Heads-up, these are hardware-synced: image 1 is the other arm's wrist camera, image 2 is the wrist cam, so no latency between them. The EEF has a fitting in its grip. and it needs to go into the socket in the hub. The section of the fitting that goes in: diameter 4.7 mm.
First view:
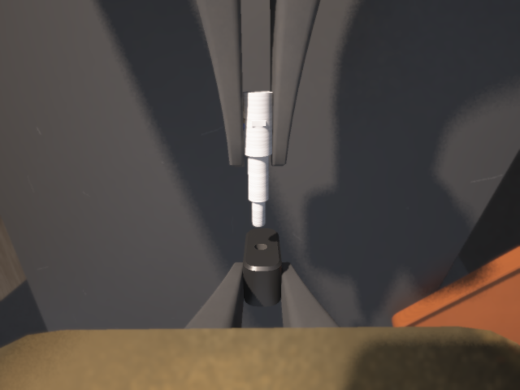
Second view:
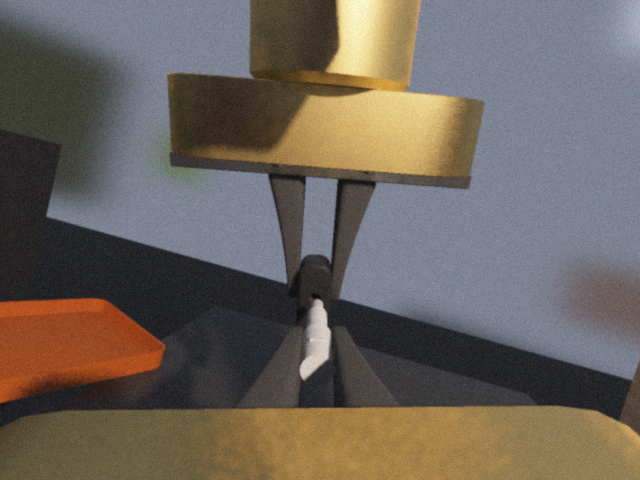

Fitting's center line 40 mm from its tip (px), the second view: [317, 358]
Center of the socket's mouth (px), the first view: [260, 246]
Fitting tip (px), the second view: [317, 304]
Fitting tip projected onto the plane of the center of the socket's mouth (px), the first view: [259, 249]
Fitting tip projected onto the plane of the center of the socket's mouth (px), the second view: [317, 293]
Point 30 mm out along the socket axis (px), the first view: [260, 172]
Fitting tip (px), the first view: [258, 223]
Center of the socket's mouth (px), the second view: [315, 298]
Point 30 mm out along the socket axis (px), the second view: [314, 334]
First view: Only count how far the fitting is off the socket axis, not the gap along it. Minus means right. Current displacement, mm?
1 mm
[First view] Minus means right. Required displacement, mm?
-1 mm
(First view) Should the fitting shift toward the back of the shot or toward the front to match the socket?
Toward the back
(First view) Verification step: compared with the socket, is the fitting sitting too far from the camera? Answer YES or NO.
NO
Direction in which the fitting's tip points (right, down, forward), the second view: [-0.04, -0.21, 0.98]
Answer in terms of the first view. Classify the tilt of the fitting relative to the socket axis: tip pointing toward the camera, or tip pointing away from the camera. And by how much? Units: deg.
Away, 3°
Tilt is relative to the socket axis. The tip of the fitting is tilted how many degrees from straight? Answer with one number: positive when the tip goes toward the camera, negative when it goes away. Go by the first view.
-3°
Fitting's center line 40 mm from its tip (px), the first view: [257, 113]
